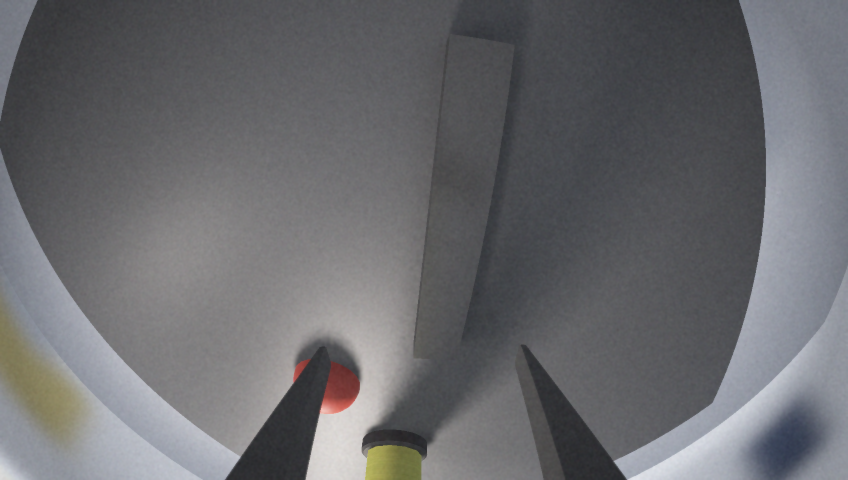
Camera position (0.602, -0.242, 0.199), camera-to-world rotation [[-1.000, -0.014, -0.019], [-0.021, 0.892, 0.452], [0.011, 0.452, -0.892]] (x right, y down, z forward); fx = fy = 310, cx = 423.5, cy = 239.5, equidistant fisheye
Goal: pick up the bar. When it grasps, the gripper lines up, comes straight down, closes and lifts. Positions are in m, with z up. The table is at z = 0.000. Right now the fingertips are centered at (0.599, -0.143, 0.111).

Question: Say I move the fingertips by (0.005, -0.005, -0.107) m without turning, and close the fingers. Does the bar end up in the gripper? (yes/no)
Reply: no

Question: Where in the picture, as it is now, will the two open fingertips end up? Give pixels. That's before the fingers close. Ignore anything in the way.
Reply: (357, 234) and (472, 233)

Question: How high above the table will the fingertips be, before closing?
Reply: 0.004 m
